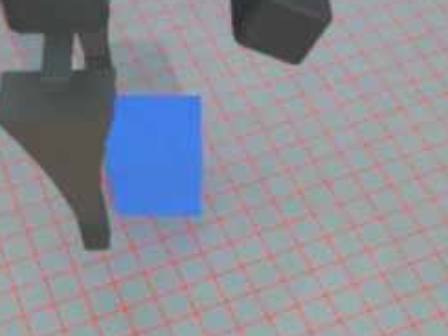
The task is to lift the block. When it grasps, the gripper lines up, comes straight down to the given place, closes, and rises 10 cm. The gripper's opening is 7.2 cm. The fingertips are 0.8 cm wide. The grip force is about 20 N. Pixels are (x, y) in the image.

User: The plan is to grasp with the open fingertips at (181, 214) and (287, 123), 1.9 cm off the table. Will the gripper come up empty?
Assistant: Yes.
